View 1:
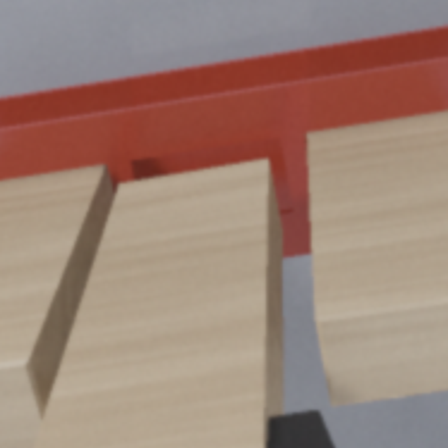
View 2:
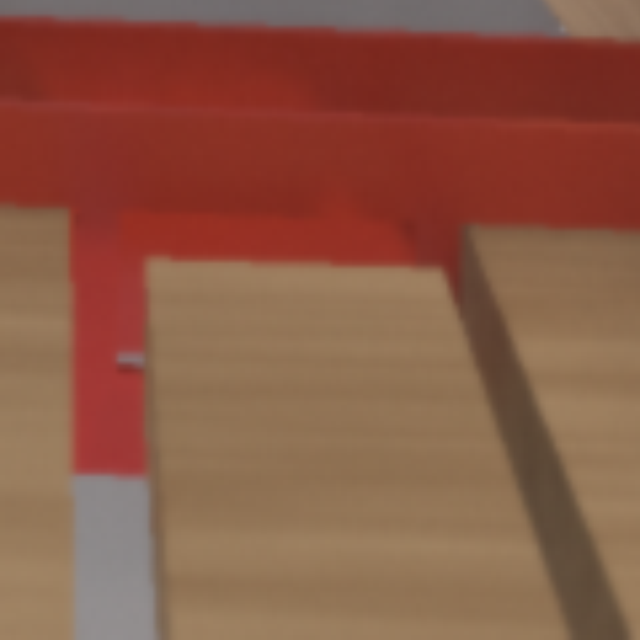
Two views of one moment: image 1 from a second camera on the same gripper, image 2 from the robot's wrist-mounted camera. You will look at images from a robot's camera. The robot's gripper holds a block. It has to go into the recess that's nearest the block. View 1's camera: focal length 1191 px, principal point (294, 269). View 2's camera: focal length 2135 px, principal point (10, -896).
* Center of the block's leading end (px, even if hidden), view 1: (201, 205)
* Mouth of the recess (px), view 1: (212, 186)
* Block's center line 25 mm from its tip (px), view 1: (192, 270)
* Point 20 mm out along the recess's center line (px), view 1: (204, 233)
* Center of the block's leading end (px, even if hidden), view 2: (292, 338)
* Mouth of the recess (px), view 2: (267, 298)
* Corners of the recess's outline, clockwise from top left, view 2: (121, 210), (417, 222), (414, 386), (116, 373)
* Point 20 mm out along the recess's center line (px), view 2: (292, 427)
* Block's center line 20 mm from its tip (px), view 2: (319, 479)
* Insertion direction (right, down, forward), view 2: [0.02, 0.05, 1.00]
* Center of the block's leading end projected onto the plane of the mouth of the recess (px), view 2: (283, 295)
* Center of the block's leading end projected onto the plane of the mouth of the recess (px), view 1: (204, 189)
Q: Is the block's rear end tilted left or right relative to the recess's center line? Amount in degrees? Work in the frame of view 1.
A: 0.5° right
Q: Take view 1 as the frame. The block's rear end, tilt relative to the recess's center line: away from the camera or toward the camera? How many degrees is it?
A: 0.2° toward
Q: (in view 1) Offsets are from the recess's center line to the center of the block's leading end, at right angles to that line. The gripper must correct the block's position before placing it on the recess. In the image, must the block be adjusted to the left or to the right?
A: To the right
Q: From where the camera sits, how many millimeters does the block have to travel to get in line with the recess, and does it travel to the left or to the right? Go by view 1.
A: 1.2 mm, to the right
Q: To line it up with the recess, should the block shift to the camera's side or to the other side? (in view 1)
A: the camera's side
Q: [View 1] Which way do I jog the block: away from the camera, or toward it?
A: toward
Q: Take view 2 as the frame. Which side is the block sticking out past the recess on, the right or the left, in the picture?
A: right
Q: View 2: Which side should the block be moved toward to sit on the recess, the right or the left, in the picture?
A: left
